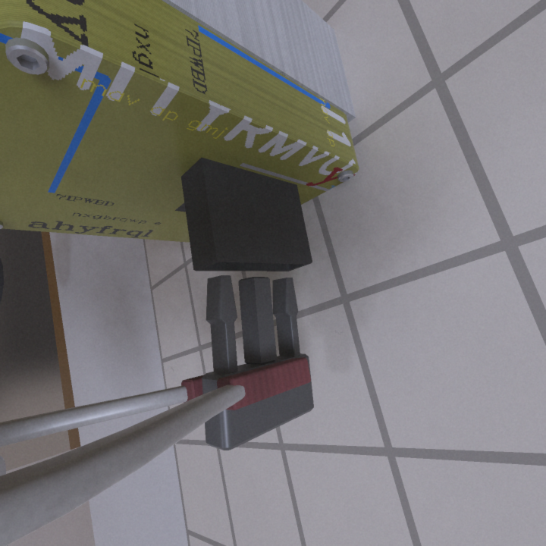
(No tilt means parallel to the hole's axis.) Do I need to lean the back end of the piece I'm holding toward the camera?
Yes.
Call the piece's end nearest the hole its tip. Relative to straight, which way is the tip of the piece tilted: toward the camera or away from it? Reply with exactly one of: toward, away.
toward
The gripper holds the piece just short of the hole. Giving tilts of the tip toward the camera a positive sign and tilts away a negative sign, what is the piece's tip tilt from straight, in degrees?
+3°
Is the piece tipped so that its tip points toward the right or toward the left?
Its tip points toward the right.
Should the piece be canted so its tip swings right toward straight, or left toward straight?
Left
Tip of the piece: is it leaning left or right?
Right.
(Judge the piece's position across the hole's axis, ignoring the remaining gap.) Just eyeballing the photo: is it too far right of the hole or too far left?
It's too far left.
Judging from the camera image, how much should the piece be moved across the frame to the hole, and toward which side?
2 mm toward the right
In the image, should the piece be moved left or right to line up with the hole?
Right
